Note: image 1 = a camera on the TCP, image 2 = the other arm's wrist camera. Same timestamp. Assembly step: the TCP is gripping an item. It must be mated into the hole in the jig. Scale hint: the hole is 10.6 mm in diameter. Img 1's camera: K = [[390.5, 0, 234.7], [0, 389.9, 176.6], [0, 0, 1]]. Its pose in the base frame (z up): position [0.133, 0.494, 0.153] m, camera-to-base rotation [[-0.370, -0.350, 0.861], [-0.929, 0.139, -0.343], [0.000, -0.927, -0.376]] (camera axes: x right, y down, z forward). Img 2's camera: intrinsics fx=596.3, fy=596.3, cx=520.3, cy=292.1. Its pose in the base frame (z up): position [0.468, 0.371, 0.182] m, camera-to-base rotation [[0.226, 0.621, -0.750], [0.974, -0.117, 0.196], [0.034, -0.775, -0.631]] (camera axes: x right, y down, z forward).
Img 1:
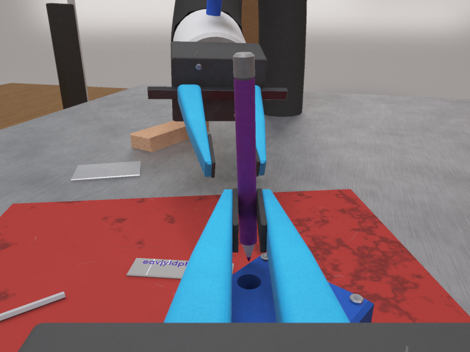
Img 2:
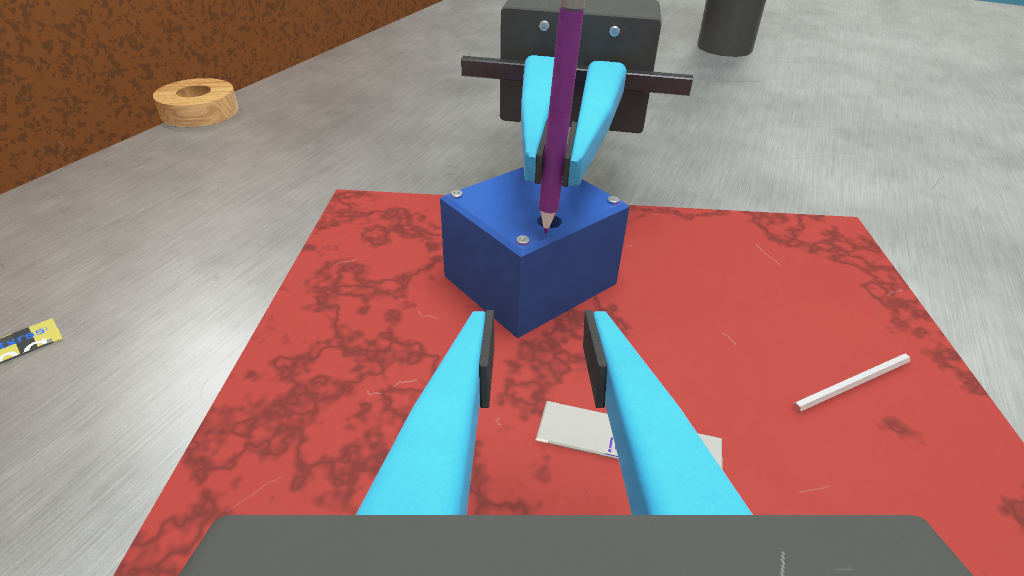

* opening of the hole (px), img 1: (249, 281)
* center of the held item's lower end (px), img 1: (248, 260)
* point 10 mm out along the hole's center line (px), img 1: (249, 262)
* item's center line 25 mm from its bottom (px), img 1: (247, 214)
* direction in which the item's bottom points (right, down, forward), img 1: [0.03, 0.90, 0.43]
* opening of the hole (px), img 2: (549, 221)
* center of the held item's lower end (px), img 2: (545, 233)
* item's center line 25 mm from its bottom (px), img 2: (552, 176)
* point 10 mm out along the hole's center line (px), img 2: (550, 200)
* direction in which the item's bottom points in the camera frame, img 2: [-0.08, 0.80, 0.59]
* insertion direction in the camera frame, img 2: [-0.03, 0.77, 0.63]
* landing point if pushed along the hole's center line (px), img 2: (545, 237)
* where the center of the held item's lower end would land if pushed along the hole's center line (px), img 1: (248, 264)

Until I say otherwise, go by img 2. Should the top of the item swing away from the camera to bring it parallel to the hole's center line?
no

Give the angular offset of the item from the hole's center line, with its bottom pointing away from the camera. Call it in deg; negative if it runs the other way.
-3

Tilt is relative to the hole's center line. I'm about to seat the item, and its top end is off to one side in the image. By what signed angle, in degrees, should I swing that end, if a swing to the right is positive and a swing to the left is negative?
-2°

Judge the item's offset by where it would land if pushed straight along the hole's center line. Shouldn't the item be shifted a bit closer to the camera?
No

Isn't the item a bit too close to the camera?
Yes

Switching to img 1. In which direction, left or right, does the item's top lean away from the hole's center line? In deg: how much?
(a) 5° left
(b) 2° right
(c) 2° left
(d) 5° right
c

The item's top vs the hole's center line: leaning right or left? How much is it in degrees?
2° left
